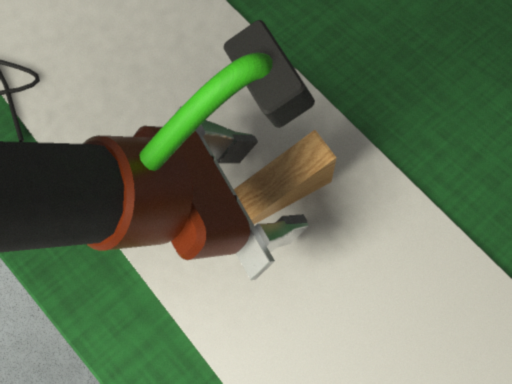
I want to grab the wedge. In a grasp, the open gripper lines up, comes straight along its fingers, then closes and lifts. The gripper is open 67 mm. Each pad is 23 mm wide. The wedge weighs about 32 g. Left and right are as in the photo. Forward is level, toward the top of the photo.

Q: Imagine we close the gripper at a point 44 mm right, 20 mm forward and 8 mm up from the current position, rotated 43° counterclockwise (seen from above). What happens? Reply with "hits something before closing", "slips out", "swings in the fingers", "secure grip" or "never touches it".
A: hits something before closing
